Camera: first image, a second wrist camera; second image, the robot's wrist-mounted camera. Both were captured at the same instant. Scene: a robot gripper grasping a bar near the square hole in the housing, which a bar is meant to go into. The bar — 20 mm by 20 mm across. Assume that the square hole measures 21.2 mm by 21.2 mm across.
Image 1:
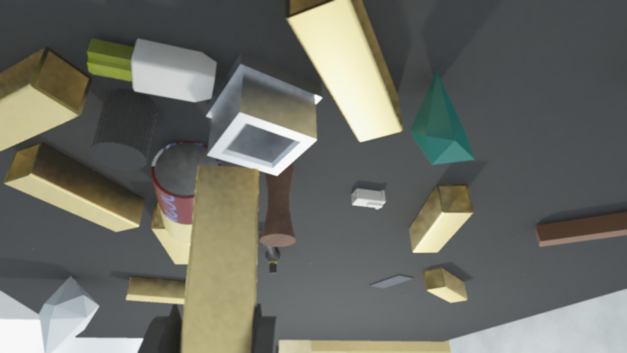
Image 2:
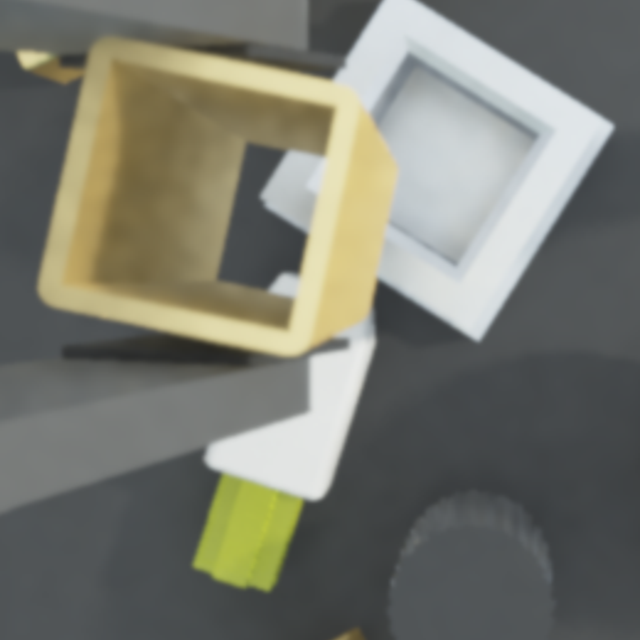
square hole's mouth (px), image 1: [260, 147]
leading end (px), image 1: [227, 180]
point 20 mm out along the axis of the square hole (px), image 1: [258, 191]
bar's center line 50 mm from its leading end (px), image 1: [218, 332]
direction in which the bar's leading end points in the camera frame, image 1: [-0.05, -0.88, 0.46]
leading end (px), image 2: [300, 225]
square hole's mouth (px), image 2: [431, 158]
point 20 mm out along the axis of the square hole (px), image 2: [422, 149]
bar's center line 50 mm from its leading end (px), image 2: [240, 207]
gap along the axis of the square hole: 23.1 mm
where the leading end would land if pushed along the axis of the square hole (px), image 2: [324, 226]
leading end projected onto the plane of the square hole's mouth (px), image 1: [232, 126]

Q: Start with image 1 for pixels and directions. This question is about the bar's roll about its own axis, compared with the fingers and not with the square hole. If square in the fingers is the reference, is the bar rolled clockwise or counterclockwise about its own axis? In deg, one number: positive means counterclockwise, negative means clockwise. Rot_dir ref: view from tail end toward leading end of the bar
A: -12.5

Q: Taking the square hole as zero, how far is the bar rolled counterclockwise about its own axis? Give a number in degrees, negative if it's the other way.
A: +20.5

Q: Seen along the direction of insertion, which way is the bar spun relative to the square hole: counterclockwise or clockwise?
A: It's spun counterclockwise.

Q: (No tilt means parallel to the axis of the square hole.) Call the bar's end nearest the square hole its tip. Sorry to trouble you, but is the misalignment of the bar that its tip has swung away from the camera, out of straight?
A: No

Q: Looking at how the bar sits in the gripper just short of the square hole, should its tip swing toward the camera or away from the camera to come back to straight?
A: Its tip should swing 1.7° away from the camera.

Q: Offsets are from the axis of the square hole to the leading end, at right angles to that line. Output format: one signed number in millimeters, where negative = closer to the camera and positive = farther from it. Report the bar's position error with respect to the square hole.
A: -12.6

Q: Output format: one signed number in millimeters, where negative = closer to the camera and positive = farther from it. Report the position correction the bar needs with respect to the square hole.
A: 12.6

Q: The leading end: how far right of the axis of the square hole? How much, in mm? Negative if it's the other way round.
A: -11.4

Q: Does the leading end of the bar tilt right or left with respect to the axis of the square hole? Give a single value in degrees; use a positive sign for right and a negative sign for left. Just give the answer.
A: -1.6
